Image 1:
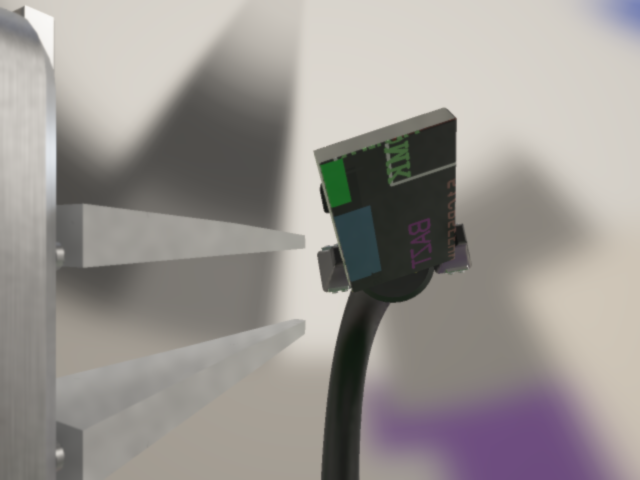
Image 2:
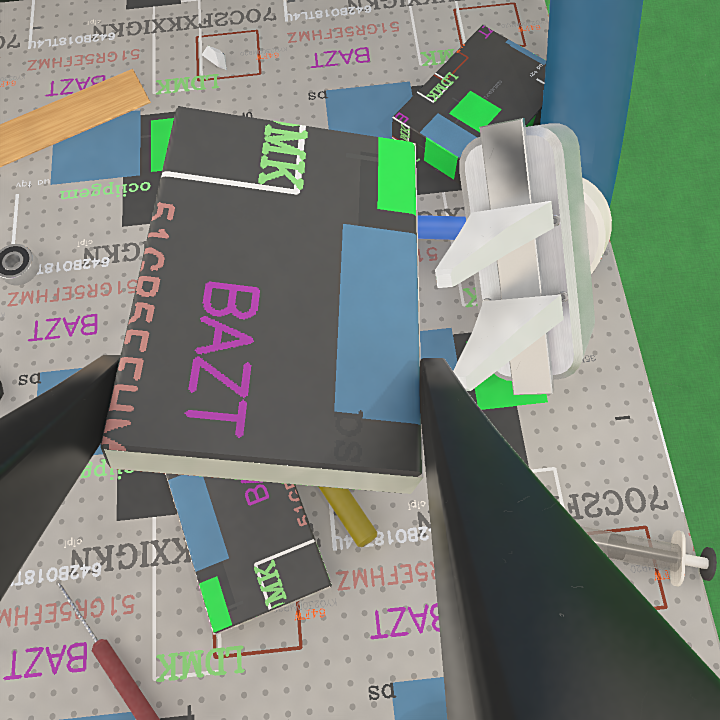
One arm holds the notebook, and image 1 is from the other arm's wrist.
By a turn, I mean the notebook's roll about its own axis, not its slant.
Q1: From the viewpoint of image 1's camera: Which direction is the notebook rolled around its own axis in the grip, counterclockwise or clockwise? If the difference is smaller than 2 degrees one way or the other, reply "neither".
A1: Counterclockwise
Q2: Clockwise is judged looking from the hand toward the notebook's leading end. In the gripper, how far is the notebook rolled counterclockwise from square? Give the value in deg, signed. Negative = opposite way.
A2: -11
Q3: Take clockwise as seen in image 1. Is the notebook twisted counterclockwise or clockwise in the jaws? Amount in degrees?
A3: Counterclockwise, 11 degrees
